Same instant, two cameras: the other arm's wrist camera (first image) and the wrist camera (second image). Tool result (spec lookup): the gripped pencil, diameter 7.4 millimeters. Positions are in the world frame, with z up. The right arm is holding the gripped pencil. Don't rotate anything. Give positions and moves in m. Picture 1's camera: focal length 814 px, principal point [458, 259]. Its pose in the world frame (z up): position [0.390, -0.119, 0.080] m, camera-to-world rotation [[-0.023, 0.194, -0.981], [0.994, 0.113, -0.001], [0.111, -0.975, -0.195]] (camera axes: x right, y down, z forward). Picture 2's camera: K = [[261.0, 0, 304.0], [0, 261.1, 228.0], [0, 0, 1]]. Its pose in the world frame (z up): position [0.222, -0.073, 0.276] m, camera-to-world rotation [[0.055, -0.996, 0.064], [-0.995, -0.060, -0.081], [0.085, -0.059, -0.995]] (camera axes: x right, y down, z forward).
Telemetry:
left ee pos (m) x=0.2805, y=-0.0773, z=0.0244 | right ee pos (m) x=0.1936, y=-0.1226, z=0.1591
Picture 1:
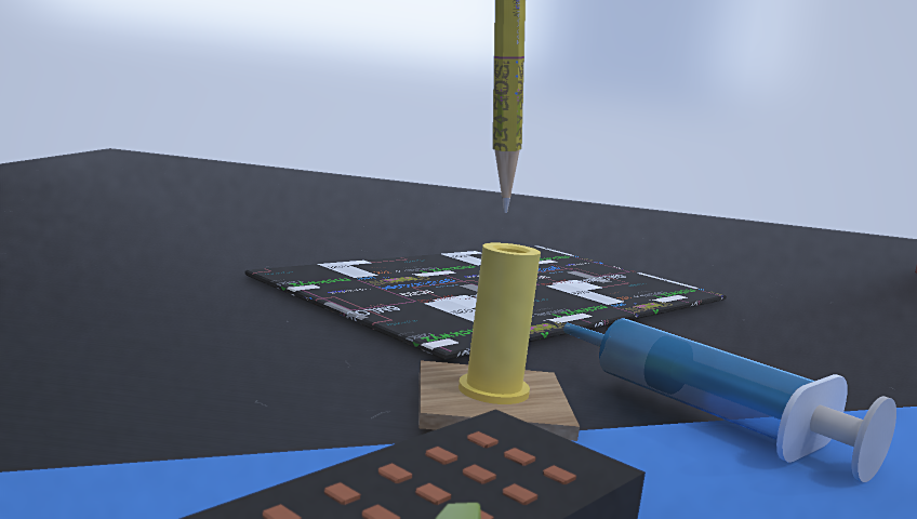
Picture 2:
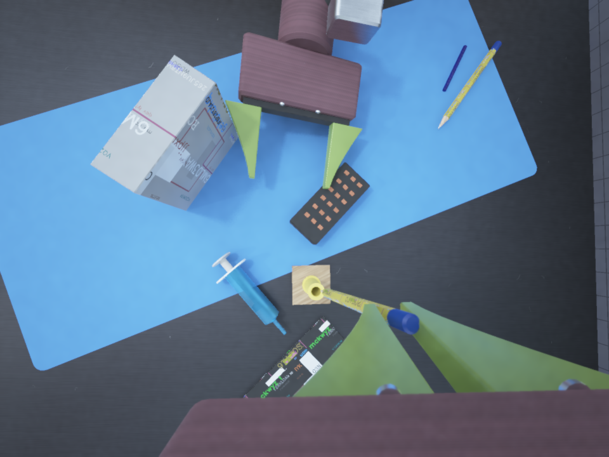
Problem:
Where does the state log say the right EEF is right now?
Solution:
x=0.1936, y=-0.1226, z=0.1591
